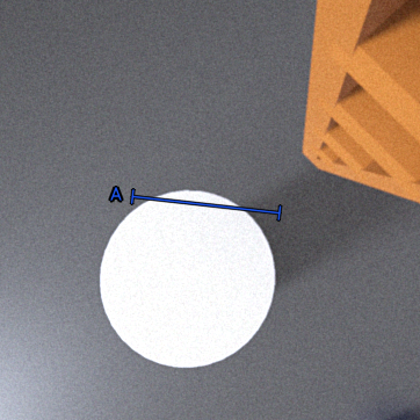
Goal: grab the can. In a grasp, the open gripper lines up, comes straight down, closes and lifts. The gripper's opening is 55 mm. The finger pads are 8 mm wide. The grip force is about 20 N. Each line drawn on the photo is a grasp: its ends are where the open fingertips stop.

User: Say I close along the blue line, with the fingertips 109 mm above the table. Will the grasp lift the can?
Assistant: No.
